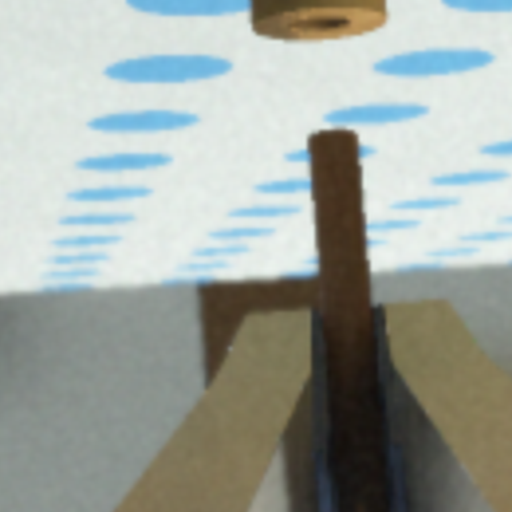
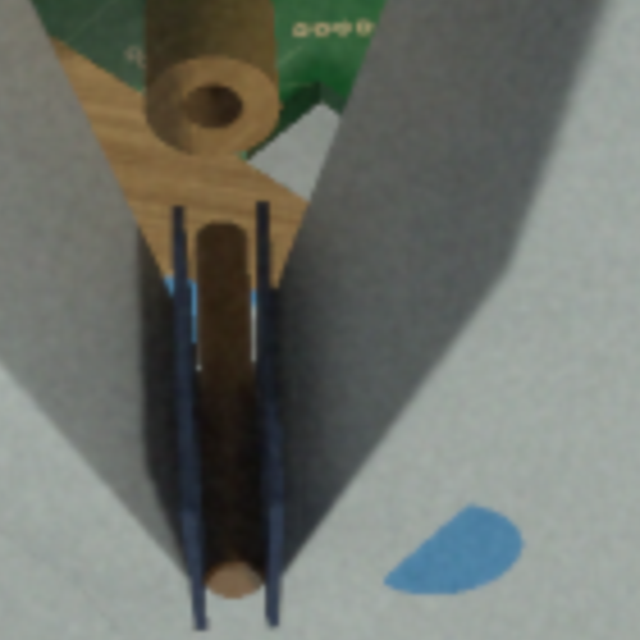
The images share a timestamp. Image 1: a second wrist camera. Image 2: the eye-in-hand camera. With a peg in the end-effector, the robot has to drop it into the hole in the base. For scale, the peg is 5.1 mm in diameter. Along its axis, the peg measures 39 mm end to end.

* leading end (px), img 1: (332, 133)
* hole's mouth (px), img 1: (320, 25)
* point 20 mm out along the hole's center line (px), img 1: (337, 238)
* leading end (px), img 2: (221, 237)
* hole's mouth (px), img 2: (212, 108)
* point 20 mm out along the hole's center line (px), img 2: (218, 266)
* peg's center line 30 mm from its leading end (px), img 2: (231, 496)
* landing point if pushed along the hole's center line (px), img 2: (218, 171)
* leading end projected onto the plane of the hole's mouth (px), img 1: (325, 44)

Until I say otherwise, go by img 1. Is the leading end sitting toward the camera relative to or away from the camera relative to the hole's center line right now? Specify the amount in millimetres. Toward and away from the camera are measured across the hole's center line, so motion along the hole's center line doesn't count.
away, 8.3 mm

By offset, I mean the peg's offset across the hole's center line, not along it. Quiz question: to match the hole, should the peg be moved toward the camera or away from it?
Toward it
